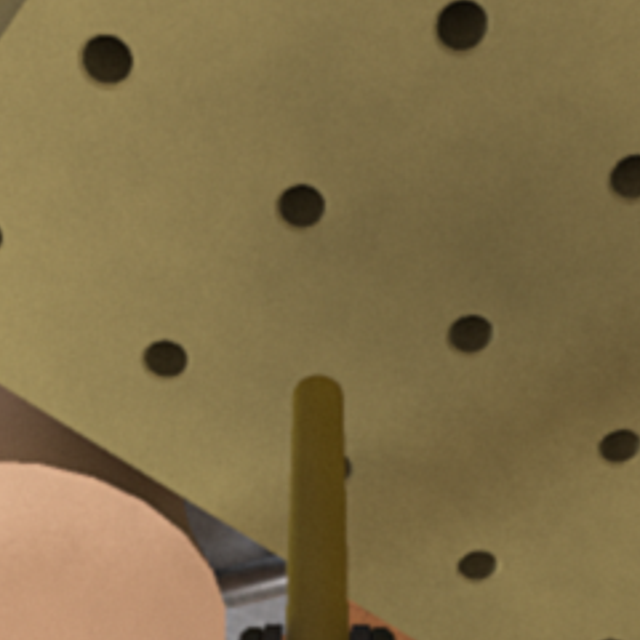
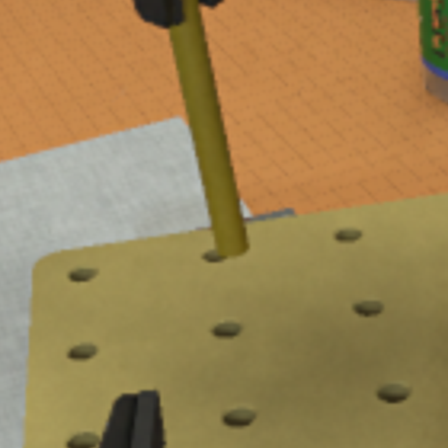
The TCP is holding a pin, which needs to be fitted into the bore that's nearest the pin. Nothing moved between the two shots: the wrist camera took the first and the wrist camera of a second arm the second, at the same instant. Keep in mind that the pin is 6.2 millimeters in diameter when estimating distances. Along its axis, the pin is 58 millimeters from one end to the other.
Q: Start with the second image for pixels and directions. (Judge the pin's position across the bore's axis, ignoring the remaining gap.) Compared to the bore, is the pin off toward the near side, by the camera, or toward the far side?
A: Toward the near side, 1.4 mm.
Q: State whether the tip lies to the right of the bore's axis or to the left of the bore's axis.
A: Right
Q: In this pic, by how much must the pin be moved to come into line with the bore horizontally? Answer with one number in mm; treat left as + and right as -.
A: +4.0 mm
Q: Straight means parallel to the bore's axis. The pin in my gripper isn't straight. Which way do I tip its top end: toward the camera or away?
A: Toward the camera.
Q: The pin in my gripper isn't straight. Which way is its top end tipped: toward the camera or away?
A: Away from the camera.
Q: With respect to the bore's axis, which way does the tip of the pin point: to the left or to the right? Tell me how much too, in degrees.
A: 2.8 deg right
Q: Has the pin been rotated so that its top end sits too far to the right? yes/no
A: no
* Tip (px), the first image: [318, 397]
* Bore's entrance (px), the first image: [301, 208]
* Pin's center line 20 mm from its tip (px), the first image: [317, 490]
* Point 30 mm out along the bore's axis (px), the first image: [299, 325]
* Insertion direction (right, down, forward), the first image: [0.00, -0.68, 0.73]
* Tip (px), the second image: [233, 249]
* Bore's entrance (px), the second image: [239, 415]
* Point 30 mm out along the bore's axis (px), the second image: [219, 294]
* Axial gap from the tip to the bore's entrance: 40.3 mm
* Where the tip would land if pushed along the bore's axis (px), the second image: [259, 416]
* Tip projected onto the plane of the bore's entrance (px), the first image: [318, 231]
